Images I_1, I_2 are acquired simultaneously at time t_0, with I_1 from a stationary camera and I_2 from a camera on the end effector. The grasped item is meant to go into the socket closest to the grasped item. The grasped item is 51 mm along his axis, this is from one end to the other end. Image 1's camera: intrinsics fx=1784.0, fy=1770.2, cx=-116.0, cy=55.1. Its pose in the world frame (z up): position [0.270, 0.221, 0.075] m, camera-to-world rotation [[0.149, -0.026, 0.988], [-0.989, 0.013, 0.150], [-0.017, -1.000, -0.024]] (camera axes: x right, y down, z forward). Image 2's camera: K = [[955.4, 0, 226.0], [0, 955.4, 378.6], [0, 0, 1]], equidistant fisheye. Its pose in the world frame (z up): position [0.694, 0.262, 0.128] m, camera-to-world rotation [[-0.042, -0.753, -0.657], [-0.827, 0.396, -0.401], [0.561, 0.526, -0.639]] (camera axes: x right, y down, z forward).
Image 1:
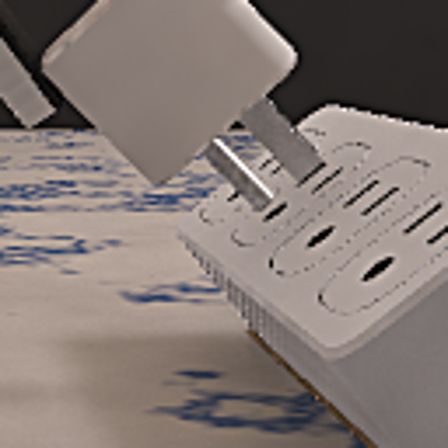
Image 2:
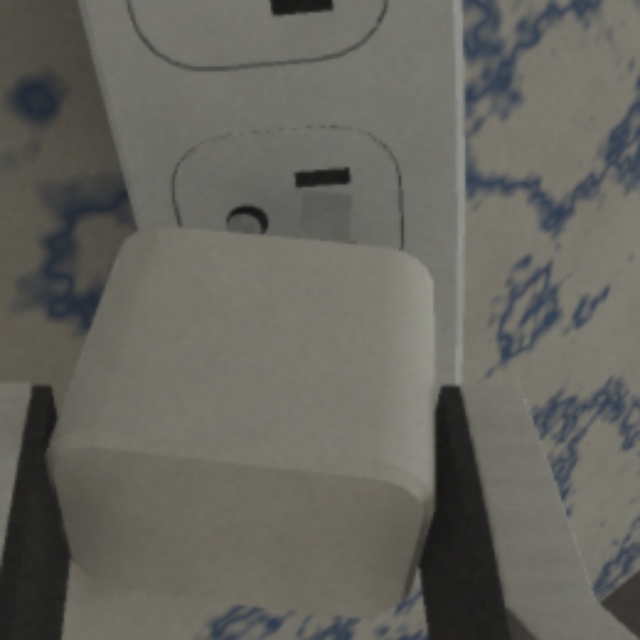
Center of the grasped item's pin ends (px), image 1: [289, 184]
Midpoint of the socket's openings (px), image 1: [298, 193]
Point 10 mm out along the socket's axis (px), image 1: [266, 154]
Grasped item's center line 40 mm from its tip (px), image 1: [146, 37]
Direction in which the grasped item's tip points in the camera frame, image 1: [0.69, 0.72, -0.01]
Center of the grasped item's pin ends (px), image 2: [287, 230]
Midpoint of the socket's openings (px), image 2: [289, 218]
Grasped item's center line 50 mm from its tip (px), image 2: [236, 532]
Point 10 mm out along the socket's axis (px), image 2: [289, 264]
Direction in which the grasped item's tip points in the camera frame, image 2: [0.15, -0.71, 0.69]
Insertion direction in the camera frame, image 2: [0.06, -0.72, 0.69]
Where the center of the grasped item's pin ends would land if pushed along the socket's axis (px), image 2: [287, 219]
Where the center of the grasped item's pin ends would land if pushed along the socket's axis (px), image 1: [297, 194]
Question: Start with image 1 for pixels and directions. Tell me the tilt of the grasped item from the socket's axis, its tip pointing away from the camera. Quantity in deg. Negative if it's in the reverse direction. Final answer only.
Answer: 0
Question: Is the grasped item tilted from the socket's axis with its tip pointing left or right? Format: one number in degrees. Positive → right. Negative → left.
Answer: +5
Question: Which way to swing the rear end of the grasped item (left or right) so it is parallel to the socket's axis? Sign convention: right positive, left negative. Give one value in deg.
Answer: +5
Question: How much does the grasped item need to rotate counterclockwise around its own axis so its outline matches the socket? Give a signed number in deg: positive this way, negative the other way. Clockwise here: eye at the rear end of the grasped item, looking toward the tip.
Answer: +9
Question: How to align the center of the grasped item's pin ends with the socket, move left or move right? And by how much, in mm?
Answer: Right, 0.3 mm
